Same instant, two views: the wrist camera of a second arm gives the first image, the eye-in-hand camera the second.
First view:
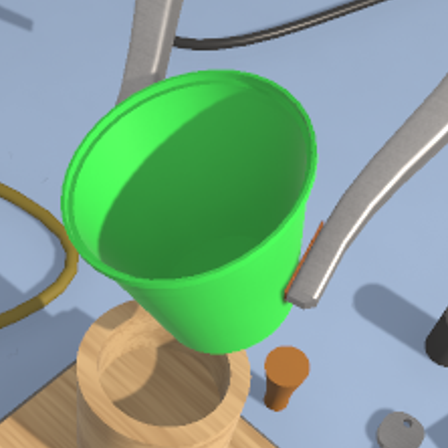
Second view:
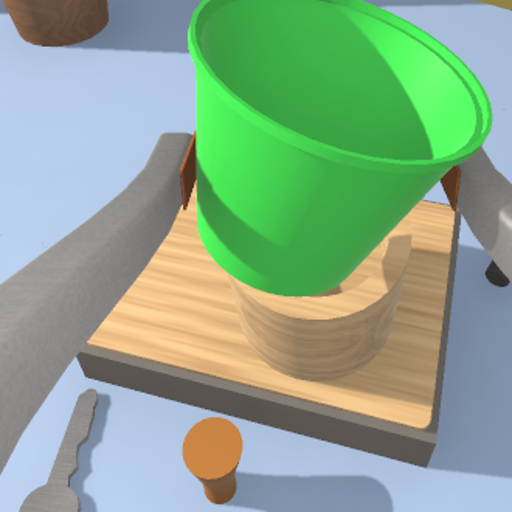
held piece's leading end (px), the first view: [226, 293]
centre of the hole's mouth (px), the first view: [164, 367]
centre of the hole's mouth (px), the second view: [315, 229]
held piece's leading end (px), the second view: [279, 228]
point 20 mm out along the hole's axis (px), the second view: [315, 191]
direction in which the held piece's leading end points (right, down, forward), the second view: [-0.28, 0.75, 0.60]
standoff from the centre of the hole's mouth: 27.4 mm
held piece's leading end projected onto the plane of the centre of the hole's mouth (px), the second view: [284, 278]
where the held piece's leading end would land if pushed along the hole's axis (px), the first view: [212, 346]

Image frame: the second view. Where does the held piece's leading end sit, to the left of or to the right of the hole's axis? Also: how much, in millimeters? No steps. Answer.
9.8 mm left

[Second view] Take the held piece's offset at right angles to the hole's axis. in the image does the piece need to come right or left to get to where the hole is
right

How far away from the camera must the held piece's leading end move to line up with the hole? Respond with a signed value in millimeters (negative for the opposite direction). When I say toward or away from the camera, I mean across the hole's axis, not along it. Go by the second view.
15.6

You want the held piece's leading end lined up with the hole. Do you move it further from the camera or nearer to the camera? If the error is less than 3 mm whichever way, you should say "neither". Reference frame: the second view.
further

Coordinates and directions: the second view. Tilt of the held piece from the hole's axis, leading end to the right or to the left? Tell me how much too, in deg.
18 degrees left

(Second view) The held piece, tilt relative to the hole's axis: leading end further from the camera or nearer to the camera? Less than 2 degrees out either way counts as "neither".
nearer

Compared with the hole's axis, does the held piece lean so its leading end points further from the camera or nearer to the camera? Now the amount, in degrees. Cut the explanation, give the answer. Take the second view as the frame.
13 degrees nearer

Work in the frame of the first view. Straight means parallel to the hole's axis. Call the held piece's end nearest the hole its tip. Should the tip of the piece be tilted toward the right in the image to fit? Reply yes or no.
no

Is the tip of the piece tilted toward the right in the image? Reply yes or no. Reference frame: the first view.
yes

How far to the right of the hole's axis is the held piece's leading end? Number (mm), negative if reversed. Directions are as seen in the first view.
13.5
